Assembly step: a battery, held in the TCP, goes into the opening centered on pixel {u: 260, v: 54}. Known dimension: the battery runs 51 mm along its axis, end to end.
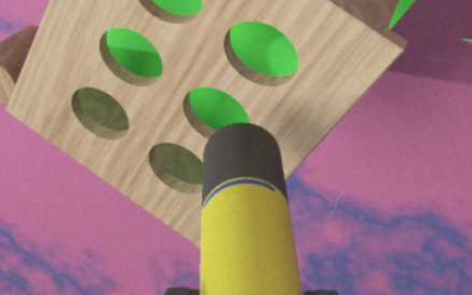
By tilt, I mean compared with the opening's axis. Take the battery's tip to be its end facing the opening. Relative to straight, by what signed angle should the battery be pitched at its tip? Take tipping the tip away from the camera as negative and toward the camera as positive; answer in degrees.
+24°
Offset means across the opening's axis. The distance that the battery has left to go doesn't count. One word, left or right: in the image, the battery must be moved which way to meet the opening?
left
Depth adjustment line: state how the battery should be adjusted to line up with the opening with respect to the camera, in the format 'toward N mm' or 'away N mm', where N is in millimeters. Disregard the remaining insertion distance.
toward 12 mm
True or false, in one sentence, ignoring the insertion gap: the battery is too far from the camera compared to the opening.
True, it is too far from the camera.
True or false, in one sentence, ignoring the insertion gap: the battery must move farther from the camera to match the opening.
False, it must not move farther from the camera.
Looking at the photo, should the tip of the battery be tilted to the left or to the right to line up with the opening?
To the right.
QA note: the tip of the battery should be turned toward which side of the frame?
Right
